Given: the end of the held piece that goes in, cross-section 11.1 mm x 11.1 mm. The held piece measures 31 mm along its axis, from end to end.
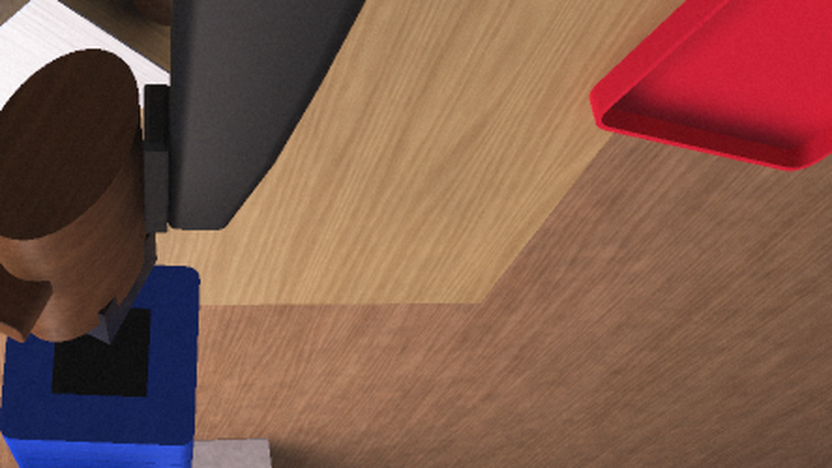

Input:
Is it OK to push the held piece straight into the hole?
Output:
No. Turn the held piece 25 degrees counterclockwise, as seen from its tail end. Then slide it straight in.

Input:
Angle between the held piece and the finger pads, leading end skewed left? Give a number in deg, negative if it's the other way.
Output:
-2

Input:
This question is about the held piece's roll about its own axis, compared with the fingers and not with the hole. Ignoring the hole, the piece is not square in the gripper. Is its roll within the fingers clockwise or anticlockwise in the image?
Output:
Clockwise

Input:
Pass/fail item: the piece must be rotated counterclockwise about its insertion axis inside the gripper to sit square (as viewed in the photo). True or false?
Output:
True
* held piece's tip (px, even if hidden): (91, 292)
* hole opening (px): (101, 350)
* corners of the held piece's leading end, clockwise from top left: (77, 249), (138, 278), (106, 336), (43, 306)
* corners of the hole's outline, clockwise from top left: (57, 304), (151, 308), (146, 397), (51, 393)
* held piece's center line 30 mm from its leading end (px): (59, 149)
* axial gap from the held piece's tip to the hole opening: 19 mm
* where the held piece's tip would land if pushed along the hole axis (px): (101, 351)
